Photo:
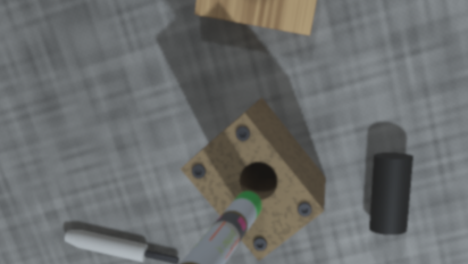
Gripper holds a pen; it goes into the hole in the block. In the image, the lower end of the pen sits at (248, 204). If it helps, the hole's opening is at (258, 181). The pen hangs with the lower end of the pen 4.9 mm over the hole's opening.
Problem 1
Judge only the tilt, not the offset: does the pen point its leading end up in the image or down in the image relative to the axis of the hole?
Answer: Up
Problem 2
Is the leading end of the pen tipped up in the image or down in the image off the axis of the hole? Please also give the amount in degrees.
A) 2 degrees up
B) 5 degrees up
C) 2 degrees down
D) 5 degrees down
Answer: A
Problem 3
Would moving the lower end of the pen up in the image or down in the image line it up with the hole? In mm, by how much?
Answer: 8.3 mm up
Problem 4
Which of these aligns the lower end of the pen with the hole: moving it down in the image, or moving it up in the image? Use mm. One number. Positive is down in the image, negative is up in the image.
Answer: -8.3
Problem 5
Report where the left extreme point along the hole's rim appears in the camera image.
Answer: (239, 180)
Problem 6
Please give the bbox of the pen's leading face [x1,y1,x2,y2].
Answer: [238, 193, 260, 215]
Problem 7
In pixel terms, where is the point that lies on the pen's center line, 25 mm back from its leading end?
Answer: (234, 222)
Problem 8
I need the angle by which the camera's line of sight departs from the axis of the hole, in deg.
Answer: 13
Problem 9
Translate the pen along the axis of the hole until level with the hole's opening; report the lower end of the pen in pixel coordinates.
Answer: (250, 201)
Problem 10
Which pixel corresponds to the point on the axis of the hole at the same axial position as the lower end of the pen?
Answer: (257, 183)
